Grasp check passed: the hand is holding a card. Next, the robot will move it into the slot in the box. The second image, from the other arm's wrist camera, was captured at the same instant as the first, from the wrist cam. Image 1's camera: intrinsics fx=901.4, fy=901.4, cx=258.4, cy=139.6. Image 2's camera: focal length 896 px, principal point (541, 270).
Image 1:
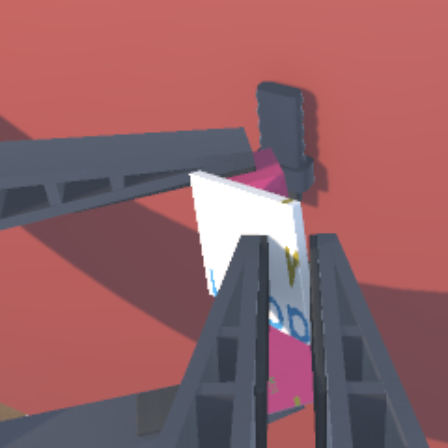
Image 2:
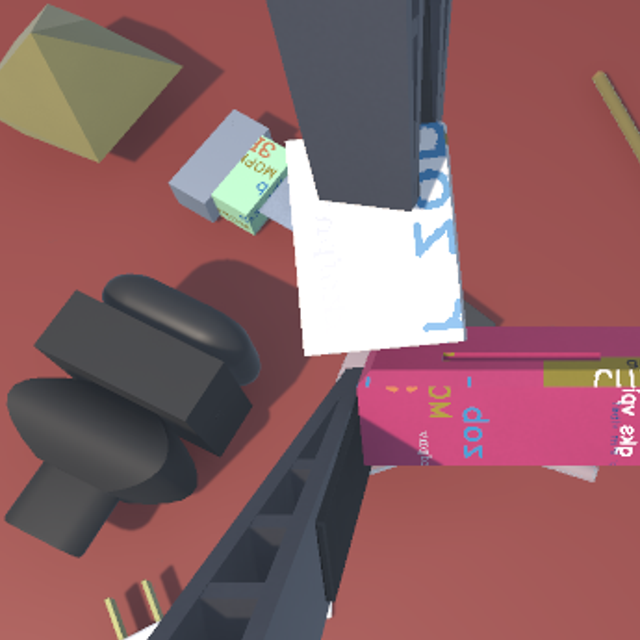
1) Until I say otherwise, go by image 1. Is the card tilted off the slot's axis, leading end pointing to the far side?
yes
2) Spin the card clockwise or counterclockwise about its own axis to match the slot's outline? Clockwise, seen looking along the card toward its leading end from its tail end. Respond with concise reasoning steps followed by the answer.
Across its leading end, its midline runs from (194, 172) to (213, 291)
Matched to the slot, that would run from (188, 174) to (218, 288)
So it's rolled about 6° clockwise
=> counterclockwise
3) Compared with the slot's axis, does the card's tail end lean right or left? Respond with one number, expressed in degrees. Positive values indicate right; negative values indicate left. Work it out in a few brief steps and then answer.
Leading end at (203, 232)
30 mm back along its center line: (298, 272)
If it were straight, that would be at (226, 317)
The difference has a component of 82.0 px right
At about 6.27 px/mm, that's 82.0 / 6.27 = 13.1 mm
Its tail end leans asin(13.1 / 30) = 26° that way, so its leading end points left
=> 26
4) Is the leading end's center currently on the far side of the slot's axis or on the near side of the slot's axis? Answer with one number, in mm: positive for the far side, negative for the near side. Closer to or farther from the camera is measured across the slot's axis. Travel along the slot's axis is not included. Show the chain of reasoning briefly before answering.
Image 1: leading end at (203, 232), slot at (249, 299)
Image 2: leading end at (385, 348), slot at (521, 356)
Let g be the gap along the axis, d the offset away from image 1's camera, and s the offset to the right in image 1
s ≈ -4.8 mm
In image 1 it looks -14.5 mm out along the axis: 0.54 g + 0.84 d + 0.02 s = -14.5
In image 2 it looks 1.5 mm out along the axis: 0.87 g + 0.01 d + 0.49 s = 1.5
Solving: g = 4.7 mm, d = -20.1 mm
=> -20.1
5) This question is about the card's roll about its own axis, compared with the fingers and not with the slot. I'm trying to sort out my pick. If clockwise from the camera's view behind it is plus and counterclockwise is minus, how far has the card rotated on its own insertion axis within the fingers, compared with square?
-8°
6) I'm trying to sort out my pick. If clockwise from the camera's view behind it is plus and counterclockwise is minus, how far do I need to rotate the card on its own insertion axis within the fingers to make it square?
8°
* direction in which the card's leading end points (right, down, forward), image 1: [-0.56, -0.13, 0.82]
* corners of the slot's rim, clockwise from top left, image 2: (443, 352), (600, 352), (601, 360), (441, 360)
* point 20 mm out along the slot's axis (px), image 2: (520, 236)
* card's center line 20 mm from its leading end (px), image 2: (372, 212)
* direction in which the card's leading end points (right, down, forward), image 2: [0.10, 0.99, -0.03]
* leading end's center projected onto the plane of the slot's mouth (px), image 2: (387, 376)
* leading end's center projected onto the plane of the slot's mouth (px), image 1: (200, 221)
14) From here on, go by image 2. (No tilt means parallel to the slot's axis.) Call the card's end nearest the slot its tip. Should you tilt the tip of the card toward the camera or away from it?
away
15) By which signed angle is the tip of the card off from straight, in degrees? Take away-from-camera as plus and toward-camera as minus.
-26°
